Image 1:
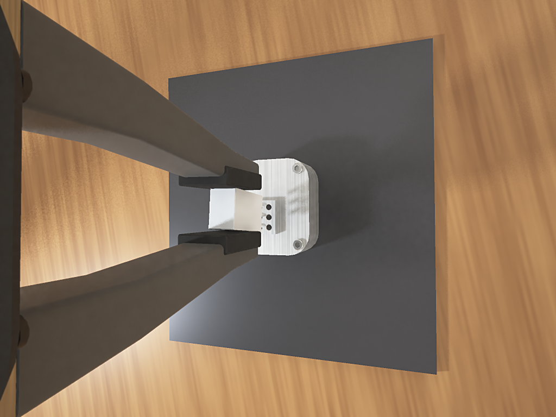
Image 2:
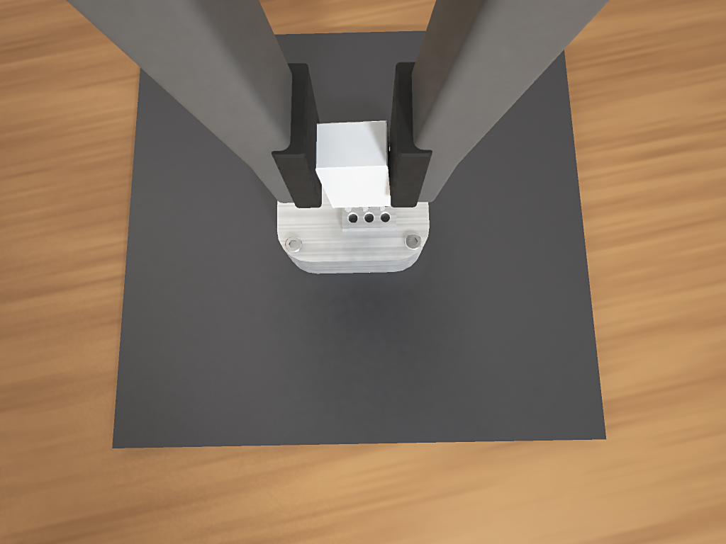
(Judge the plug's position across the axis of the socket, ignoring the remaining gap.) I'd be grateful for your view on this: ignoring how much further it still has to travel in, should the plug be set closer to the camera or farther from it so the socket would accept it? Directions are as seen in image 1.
farther
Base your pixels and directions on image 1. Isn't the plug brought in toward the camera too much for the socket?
Yes
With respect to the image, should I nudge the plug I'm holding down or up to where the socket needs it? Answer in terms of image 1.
down
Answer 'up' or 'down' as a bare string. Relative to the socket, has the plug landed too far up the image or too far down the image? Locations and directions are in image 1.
up
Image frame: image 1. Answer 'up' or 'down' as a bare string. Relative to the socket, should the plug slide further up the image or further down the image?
down
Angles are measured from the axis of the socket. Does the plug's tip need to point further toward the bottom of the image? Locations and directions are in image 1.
No
